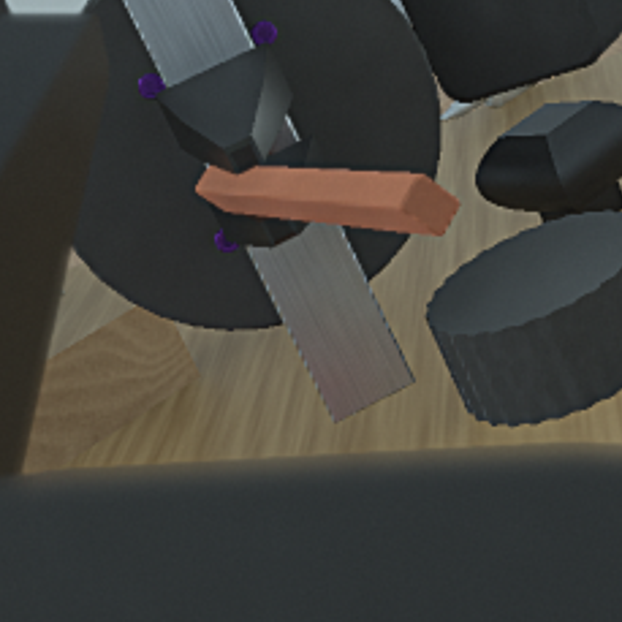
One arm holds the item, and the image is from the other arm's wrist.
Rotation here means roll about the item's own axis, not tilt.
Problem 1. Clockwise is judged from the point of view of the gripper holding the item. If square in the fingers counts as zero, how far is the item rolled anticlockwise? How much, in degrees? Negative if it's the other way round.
-29.1

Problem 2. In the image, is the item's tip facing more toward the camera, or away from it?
Toward

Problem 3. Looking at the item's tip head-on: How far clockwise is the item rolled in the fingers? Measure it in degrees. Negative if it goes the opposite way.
-29.1

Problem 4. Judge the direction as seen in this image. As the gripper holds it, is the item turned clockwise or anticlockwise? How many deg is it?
Anticlockwise, 29.1 degrees

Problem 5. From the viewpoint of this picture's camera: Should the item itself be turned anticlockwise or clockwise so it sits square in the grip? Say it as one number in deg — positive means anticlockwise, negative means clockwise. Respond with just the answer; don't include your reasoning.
-29.1
